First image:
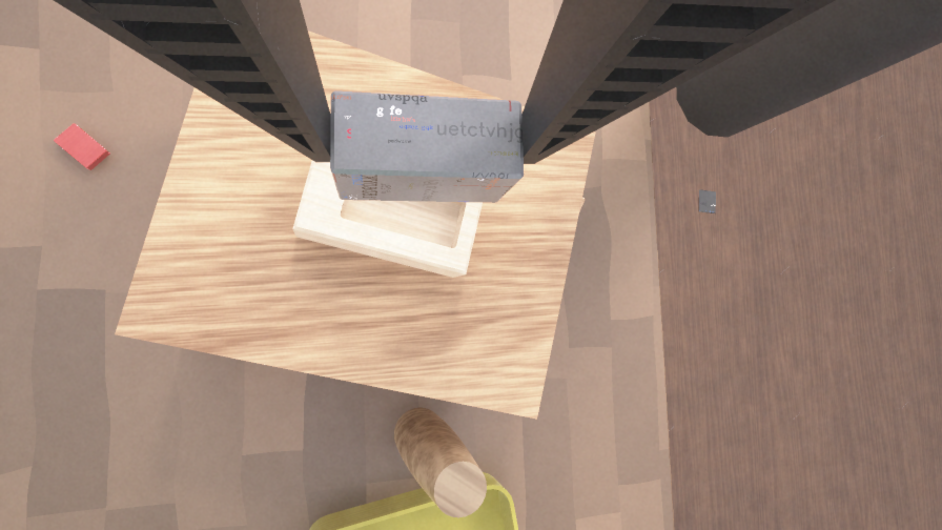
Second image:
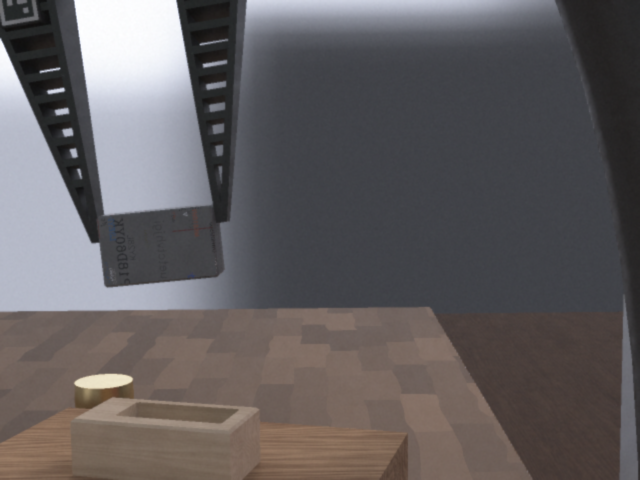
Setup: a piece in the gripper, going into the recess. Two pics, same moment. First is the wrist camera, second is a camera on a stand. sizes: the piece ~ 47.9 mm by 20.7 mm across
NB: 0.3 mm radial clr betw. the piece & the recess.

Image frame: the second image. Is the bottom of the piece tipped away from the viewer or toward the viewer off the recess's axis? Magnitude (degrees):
toward, 2.3°
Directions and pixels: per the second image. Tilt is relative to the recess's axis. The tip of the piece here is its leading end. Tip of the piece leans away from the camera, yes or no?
No
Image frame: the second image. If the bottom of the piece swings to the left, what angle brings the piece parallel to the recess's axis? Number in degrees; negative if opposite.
4.8
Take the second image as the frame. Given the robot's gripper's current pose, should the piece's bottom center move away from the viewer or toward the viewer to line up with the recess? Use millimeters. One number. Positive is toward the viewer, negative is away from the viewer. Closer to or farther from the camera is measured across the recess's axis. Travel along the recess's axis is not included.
2.4
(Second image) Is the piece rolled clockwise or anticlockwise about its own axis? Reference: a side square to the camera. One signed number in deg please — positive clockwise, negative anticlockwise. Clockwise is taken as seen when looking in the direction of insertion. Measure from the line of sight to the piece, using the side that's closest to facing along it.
11.4
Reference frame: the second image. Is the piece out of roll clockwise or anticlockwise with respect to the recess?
anticlockwise
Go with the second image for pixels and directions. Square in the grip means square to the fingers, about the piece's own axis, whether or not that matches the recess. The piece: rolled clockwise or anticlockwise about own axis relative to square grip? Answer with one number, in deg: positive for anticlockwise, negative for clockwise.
-0.3
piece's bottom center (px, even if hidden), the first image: [420, 168]
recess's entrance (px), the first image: [405, 208]
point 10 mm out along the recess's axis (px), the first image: [409, 204]
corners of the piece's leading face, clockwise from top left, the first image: [342, 135], [493, 141], [495, 200], [342, 197]
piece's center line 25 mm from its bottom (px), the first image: [428, 140]
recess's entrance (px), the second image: [177, 412]
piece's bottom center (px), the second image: [166, 279]
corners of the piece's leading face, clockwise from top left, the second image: [106, 287], [117, 281], [222, 271], [217, 277]
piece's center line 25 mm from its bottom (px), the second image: [159, 220]
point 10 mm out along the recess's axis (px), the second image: [177, 389]
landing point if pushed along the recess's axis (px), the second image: [169, 411]
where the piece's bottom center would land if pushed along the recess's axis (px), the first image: [396, 204]
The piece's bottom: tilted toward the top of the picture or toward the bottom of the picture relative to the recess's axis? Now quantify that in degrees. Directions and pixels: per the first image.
down, 1.3°
